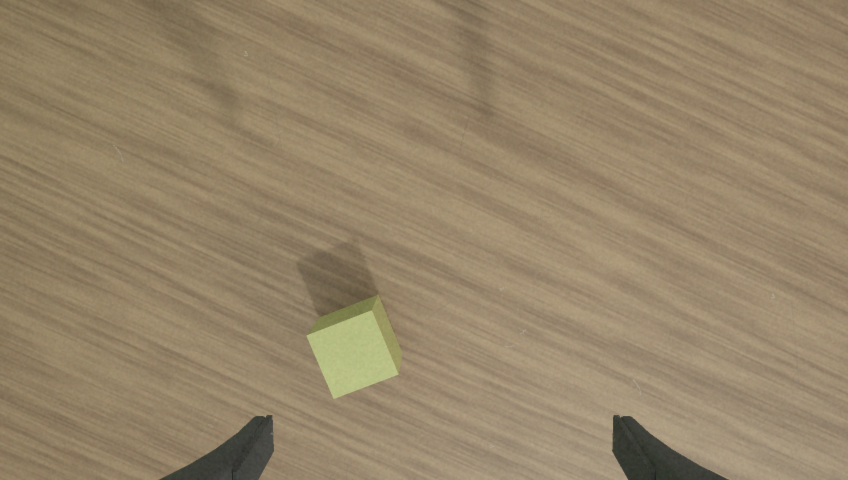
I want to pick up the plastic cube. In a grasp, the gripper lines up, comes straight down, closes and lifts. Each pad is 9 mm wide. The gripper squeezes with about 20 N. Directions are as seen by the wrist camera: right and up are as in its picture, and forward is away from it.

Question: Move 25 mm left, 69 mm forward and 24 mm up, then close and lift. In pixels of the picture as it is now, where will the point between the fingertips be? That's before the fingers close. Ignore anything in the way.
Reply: [360, 299]

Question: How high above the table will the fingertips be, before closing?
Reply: 10 mm

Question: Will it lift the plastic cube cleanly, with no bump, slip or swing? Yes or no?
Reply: No

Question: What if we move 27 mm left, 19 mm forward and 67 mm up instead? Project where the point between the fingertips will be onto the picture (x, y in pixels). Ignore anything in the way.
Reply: [334, 145]
